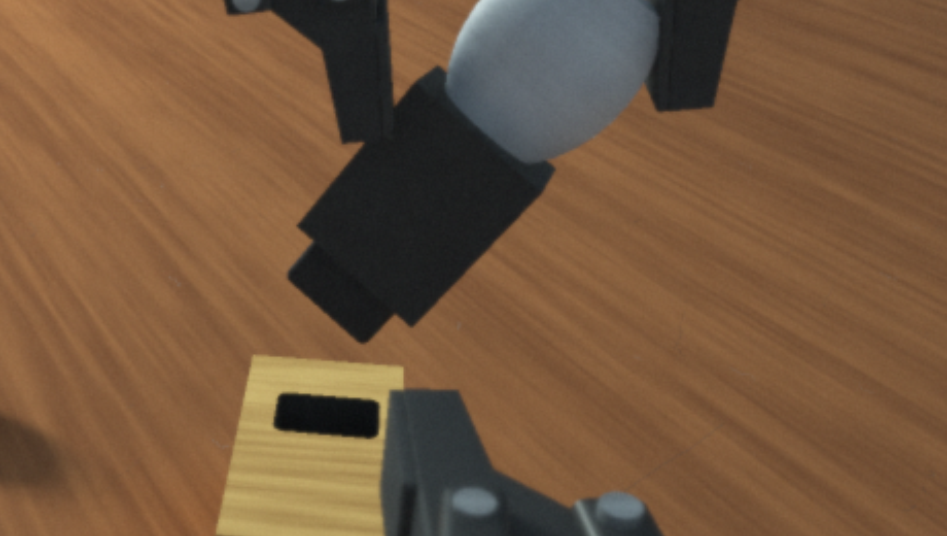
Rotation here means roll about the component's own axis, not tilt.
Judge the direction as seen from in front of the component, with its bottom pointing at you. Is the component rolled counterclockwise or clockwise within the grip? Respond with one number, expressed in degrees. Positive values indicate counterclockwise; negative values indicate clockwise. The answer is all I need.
17
